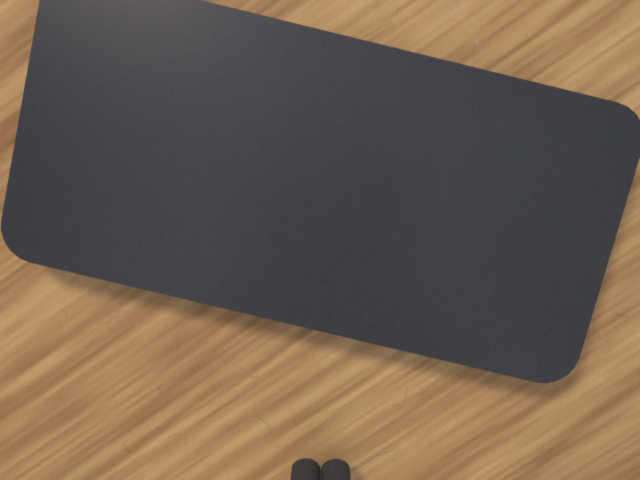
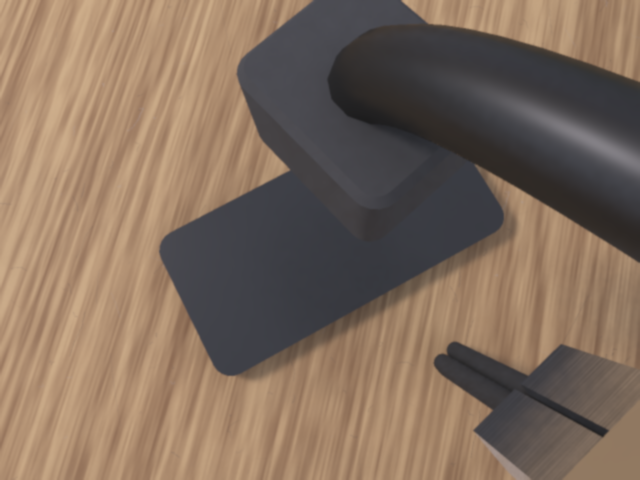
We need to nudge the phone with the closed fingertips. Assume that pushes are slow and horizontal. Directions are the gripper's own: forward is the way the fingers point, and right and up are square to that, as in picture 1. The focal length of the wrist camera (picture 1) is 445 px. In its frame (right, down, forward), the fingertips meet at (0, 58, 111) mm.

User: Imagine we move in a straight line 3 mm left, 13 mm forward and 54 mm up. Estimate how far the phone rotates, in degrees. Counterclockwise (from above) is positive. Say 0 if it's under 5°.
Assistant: 0

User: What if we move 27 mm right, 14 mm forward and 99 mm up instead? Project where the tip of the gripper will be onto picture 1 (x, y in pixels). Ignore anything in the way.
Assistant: (455, 45)
